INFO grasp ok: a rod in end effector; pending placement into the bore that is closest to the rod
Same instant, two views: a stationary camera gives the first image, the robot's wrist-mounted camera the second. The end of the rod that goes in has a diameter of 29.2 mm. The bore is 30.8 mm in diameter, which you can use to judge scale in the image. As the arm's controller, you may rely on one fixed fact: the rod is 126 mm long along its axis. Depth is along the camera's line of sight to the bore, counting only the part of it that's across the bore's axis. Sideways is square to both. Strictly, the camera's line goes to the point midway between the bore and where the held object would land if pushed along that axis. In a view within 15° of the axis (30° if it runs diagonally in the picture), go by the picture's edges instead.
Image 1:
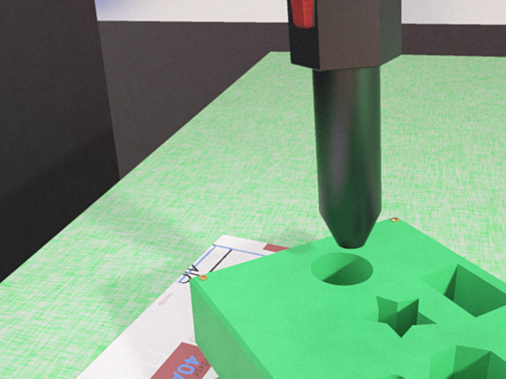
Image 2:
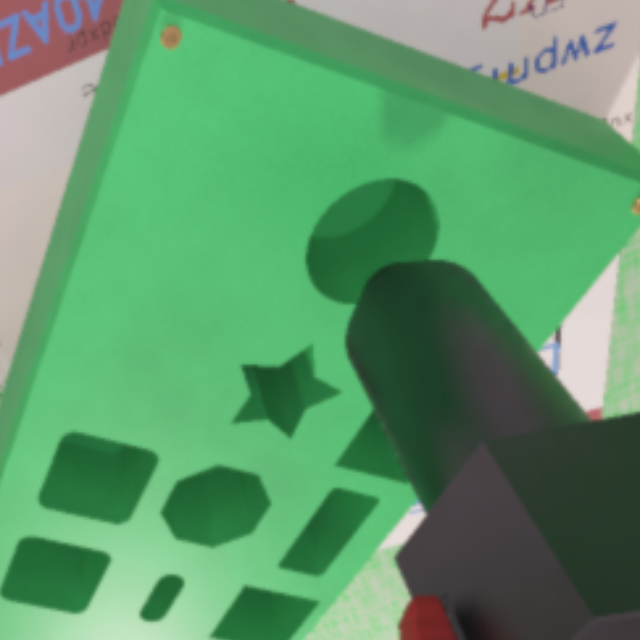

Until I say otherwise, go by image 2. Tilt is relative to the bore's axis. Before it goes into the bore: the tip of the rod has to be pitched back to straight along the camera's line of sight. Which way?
Toward the lens
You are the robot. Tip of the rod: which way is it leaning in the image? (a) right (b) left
b
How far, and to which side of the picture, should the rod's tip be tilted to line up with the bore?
2° to the right
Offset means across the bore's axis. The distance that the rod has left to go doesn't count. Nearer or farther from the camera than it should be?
farther
